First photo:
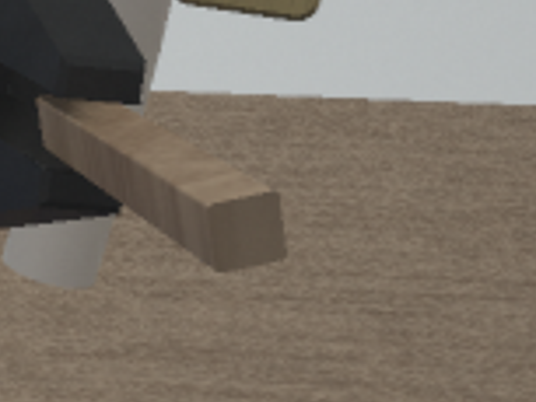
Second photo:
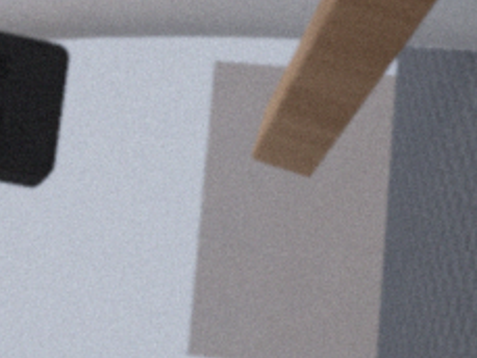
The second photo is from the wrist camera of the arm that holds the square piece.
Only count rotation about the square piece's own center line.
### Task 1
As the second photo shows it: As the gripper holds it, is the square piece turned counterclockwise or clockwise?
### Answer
clockwise
